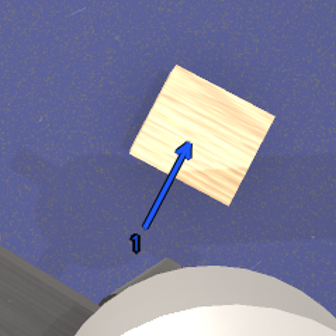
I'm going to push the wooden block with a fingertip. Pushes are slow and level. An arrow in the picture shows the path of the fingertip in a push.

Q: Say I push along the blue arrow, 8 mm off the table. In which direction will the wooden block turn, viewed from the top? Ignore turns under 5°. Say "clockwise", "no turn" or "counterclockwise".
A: no turn
